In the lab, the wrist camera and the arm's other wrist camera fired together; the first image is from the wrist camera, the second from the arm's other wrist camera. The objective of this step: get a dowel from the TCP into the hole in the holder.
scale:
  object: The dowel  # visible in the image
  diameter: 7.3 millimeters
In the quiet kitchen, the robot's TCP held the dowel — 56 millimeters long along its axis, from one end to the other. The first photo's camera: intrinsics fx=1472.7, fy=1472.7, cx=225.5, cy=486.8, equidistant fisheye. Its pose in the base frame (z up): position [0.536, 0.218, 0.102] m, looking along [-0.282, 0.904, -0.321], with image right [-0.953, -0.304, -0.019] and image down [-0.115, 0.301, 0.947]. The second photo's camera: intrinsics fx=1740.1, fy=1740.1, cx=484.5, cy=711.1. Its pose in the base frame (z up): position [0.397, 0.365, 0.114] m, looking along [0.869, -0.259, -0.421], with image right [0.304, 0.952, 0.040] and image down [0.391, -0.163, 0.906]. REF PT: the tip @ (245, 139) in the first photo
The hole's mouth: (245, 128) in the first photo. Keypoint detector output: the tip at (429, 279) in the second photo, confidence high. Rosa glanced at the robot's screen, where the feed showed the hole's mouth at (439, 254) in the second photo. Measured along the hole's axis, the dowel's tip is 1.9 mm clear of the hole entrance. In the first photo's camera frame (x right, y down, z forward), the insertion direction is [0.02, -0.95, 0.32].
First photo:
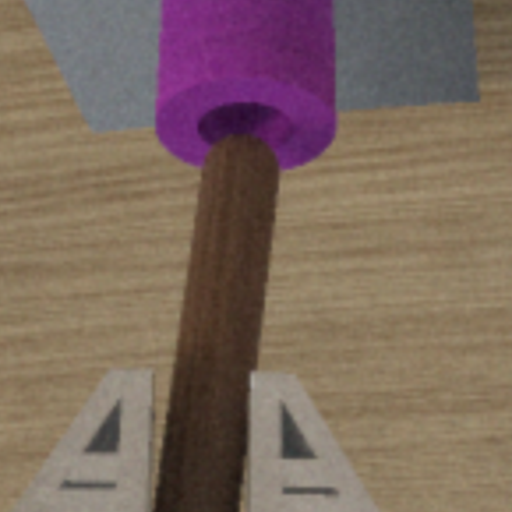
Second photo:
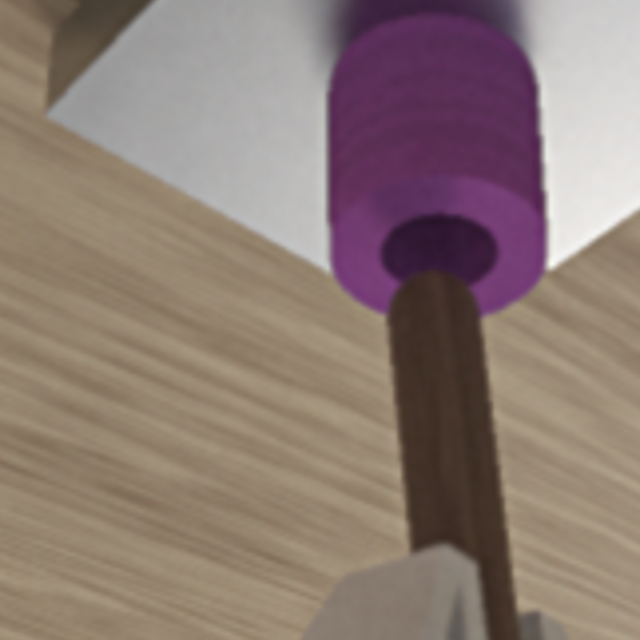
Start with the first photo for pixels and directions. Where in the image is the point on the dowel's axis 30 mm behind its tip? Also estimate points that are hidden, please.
(206, 436)

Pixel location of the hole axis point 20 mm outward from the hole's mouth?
(242, 317)

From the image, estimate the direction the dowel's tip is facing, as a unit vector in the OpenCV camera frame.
[0.12, -0.94, 0.31]

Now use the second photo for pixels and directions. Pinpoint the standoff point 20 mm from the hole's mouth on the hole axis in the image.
(447, 473)

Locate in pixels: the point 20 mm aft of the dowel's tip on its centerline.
(455, 510)

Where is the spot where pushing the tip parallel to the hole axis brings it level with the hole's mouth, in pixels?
(428, 259)

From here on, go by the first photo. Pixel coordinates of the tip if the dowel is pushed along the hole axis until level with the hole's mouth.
(245, 122)

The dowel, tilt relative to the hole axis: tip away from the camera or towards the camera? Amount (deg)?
towards, 1°

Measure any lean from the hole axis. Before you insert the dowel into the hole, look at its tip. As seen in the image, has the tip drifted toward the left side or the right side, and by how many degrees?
The right side, 6 degrees

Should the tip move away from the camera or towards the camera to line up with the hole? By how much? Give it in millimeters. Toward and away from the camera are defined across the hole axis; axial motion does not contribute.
away, 1.1 mm

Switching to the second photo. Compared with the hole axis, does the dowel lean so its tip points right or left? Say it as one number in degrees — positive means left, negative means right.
4

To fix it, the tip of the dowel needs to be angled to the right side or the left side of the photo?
It needs to be angled to the right side.

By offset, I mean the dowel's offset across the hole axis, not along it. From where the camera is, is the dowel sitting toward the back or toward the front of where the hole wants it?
back

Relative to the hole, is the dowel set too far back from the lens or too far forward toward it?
Too far back from the lens, 0.6 mm.
